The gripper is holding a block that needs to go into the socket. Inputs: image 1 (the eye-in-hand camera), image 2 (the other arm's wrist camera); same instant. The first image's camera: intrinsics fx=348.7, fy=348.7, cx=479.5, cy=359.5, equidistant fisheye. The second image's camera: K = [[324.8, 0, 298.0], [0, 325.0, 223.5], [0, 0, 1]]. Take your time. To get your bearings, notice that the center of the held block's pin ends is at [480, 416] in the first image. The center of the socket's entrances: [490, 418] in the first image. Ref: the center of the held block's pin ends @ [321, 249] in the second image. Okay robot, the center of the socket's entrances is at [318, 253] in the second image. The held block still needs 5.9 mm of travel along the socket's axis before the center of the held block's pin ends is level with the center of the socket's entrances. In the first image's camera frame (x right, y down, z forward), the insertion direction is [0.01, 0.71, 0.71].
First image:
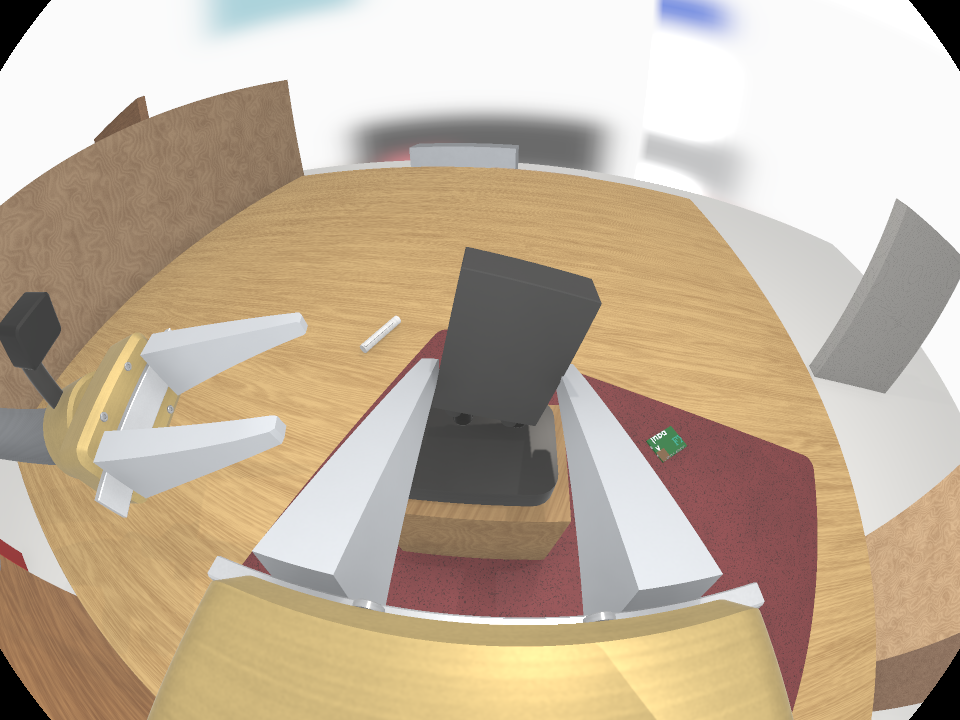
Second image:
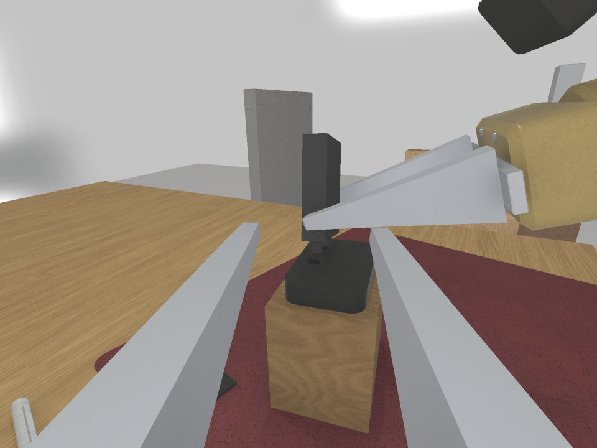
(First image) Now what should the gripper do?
Tilt the block's back end 13 degrees left, pivoting on its tip. Move the block 4.5 mm right and 2.9 mm away from the camera. Then slide it straight in.
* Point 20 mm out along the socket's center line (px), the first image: [490, 392]
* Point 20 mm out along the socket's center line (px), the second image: [318, 228]
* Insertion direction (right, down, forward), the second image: [0.02, 0.94, 0.34]
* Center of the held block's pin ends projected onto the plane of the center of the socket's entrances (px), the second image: [321, 256]
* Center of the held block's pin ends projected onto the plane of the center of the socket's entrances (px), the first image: [480, 423]
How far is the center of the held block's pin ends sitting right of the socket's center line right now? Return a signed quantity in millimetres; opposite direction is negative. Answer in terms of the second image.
2.0
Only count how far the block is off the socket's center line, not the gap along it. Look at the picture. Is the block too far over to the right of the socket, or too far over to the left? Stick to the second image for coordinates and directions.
right
